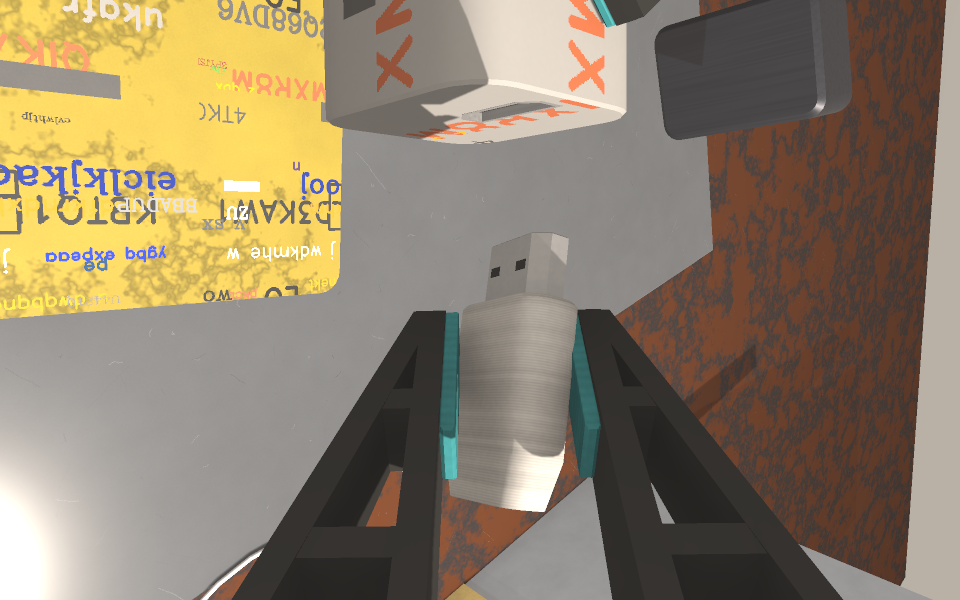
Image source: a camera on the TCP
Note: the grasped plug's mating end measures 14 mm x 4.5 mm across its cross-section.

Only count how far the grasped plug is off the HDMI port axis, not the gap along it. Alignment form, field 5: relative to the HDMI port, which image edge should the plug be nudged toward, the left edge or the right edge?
Left edge
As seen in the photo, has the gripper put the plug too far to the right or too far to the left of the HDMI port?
It has put it too far to the right.
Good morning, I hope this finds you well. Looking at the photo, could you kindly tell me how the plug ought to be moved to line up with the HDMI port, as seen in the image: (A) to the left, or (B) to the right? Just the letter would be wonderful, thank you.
A
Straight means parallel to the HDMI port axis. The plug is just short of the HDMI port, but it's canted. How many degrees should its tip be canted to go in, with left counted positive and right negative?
+7°
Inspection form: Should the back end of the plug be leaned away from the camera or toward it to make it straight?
The back end should be leaned 17° away from the camera.
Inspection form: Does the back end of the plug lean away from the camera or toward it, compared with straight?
The back end leans 17° toward the camera.
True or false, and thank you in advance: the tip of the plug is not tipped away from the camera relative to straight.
False
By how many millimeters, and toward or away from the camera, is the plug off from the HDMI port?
5.4 mm toward the camera.
